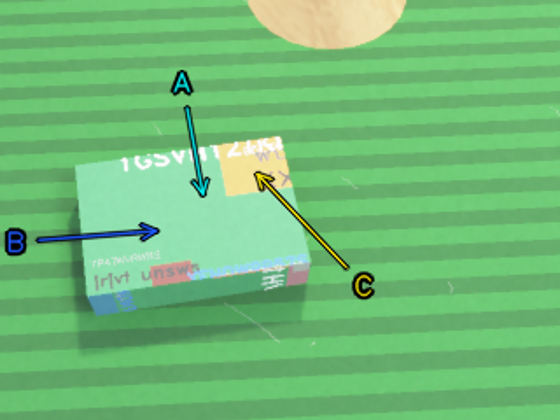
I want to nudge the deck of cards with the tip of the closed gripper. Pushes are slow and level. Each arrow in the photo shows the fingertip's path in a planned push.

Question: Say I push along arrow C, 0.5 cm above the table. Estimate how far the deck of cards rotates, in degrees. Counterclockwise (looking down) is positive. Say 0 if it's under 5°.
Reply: 18
